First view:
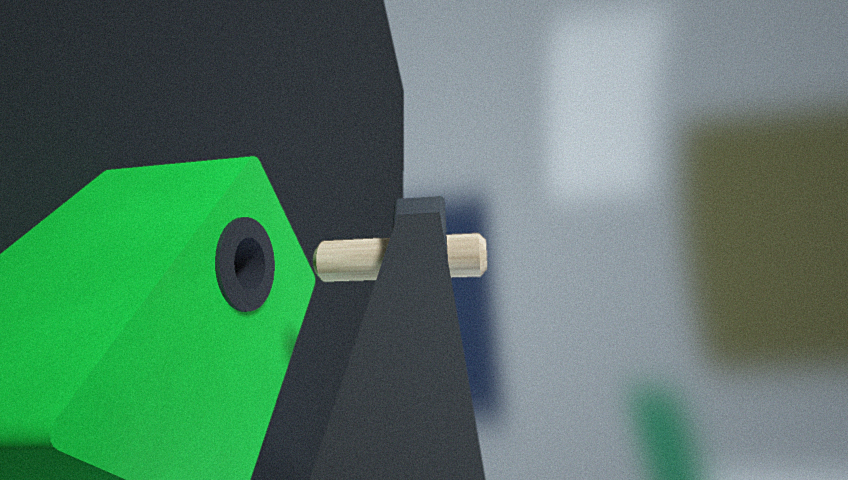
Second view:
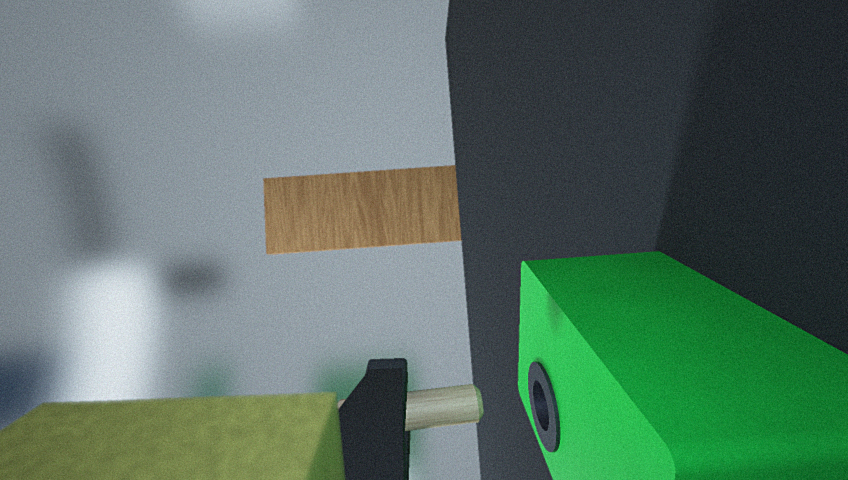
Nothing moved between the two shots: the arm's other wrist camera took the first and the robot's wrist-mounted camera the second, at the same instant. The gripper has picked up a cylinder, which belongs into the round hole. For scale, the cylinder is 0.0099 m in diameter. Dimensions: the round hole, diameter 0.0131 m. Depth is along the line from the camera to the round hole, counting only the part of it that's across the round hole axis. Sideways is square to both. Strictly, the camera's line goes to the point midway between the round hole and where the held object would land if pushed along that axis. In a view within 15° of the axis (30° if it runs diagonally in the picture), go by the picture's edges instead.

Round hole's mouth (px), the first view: [250, 263]
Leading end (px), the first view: [319, 261]
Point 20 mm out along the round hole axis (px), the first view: [329, 258]
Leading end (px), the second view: [480, 401]
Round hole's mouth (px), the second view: [540, 404]
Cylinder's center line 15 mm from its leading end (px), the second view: [427, 408]
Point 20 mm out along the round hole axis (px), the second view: [469, 410]
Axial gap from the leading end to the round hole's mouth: 16.7 mm
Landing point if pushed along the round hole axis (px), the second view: [539, 397]
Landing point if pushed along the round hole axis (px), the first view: [255, 265]
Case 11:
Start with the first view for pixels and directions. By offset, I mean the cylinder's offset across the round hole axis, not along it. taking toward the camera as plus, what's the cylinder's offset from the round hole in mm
-1.9 mm
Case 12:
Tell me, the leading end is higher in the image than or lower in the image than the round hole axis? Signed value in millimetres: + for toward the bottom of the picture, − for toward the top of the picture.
0.5
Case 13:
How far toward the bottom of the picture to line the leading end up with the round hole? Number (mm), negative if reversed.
-0.5
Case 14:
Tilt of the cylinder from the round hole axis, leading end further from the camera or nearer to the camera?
Further
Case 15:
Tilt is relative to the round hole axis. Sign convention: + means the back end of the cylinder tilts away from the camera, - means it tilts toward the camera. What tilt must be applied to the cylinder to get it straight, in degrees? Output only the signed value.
+2
